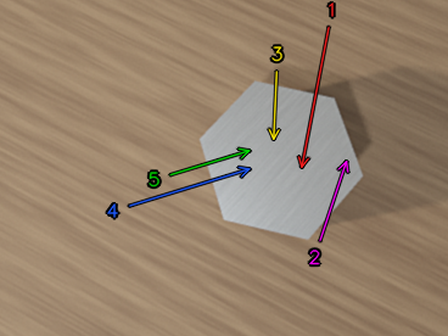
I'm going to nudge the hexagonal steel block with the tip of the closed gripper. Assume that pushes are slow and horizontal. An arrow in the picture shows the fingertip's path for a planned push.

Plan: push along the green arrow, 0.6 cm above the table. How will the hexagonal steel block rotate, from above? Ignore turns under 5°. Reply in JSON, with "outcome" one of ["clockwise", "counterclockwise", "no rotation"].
{"outcome": "clockwise"}
